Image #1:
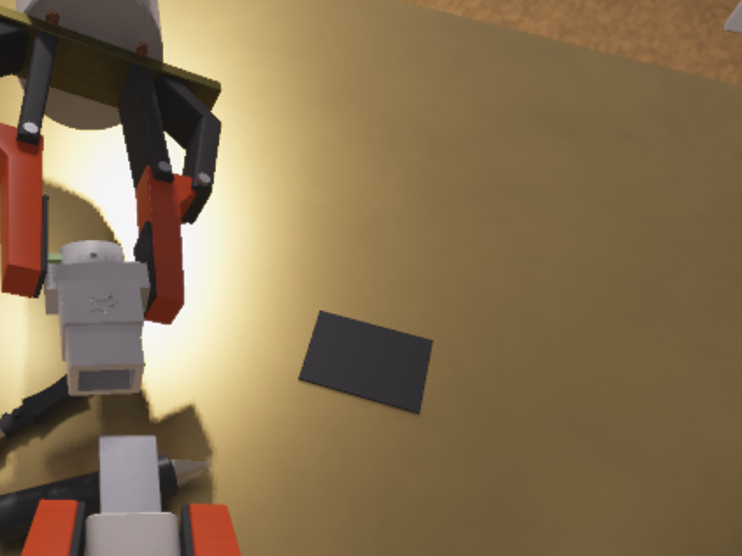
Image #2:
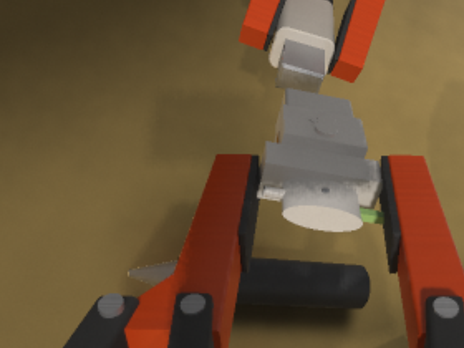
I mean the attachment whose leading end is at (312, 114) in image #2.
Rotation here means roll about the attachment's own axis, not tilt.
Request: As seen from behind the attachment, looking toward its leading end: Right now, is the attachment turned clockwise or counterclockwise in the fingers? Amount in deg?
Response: clockwise, 14°

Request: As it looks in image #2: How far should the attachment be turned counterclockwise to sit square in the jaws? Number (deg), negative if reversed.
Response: 14

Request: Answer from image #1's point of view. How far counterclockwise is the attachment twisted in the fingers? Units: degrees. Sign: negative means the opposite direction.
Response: 14

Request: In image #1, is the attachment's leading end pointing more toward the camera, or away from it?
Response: toward
